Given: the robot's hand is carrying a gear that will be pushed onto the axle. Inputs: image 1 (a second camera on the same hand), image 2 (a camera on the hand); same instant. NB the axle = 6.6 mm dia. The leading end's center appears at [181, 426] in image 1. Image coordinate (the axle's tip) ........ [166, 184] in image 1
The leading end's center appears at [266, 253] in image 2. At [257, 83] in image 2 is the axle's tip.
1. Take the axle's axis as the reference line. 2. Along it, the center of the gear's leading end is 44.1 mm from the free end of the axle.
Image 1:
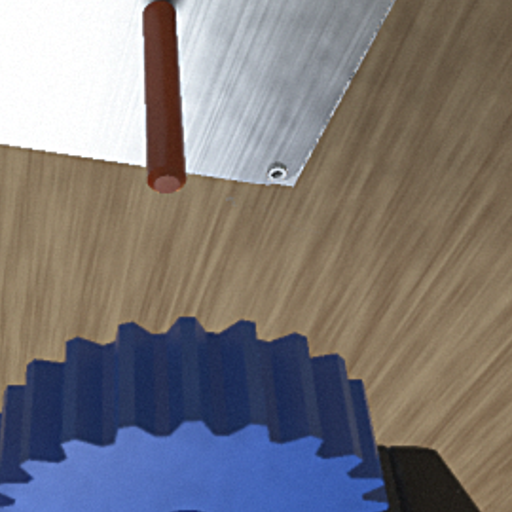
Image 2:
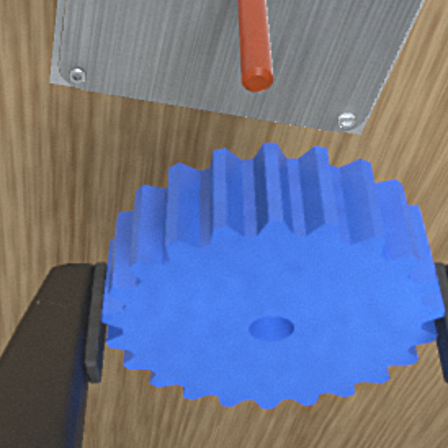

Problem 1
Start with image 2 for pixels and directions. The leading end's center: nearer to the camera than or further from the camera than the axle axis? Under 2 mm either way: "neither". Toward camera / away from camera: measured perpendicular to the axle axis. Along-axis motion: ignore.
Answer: neither
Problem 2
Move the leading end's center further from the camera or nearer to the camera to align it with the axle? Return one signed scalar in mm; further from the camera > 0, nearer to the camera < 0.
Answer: 1
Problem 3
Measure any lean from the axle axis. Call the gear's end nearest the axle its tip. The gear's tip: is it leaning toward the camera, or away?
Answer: toward
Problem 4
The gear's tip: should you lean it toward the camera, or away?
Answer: away
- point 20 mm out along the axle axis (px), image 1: [171, 282]
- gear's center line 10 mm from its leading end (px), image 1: [184, 493]
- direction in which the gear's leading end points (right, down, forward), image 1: [0.00, -0.80, 0.60]
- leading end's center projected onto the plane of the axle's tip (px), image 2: [255, 80]
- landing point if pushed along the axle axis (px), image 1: [169, 187]
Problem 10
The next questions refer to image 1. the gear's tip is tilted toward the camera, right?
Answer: no
